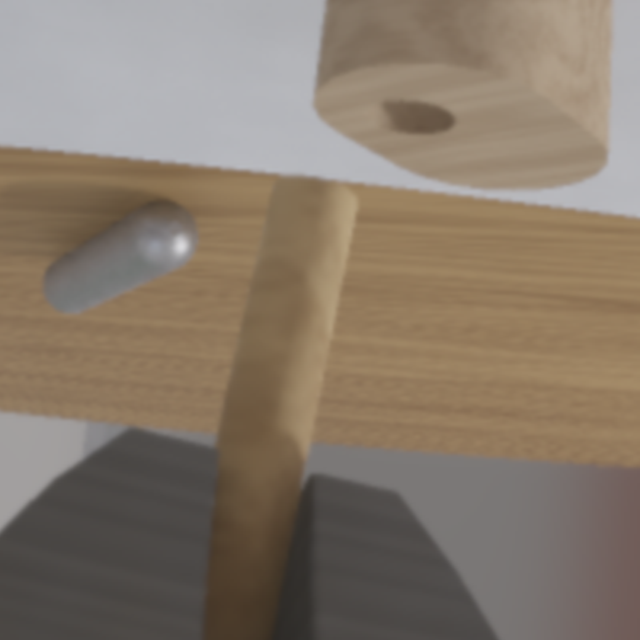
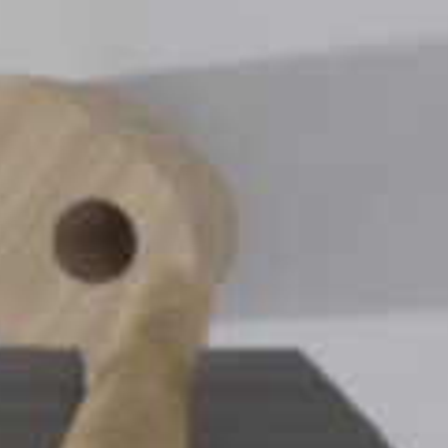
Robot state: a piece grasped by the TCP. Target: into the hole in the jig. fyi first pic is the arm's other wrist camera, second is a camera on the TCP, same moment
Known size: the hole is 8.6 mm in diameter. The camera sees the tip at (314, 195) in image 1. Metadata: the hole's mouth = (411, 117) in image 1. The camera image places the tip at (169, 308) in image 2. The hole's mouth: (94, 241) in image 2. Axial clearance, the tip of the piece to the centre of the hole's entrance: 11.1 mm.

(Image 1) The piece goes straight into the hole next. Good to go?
Not yet. Swing the piece's rear end 5 deg right and 7 deg farther from the camera, pivoting on its tip. Shift the piece 8 mm right and 7 mm farther from the camera. Then push it straight in.

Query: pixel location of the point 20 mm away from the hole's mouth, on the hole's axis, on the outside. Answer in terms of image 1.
(392, 321)

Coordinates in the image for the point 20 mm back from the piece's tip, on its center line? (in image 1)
(268, 413)

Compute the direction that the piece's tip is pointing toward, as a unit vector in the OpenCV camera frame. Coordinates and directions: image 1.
[0.18, -0.92, 0.35]

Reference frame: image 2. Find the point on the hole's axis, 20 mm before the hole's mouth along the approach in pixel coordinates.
(37, 263)

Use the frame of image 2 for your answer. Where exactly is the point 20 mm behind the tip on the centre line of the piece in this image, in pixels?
(150, 373)

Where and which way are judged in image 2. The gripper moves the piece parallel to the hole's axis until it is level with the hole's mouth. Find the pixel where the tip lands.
(190, 292)

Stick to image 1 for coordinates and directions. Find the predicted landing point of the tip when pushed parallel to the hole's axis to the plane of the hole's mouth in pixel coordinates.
(328, 80)

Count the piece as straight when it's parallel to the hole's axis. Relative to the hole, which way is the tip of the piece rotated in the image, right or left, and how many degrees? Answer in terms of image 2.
Left, 6 degrees
